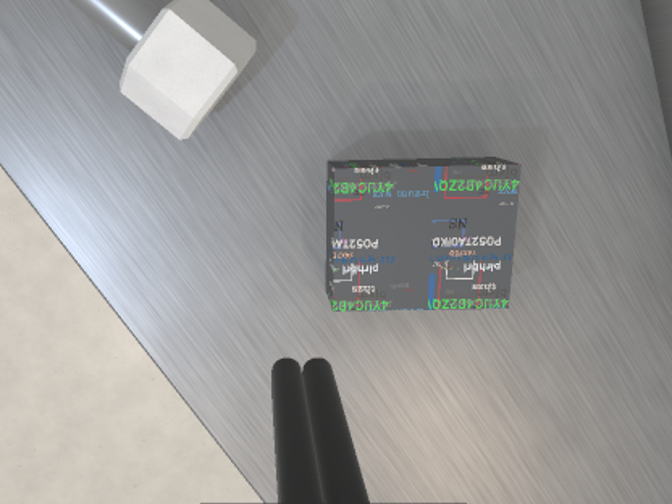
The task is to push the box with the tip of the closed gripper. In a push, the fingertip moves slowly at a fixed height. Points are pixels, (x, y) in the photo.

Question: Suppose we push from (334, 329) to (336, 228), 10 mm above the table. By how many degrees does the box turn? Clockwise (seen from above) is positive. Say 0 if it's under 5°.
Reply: 32
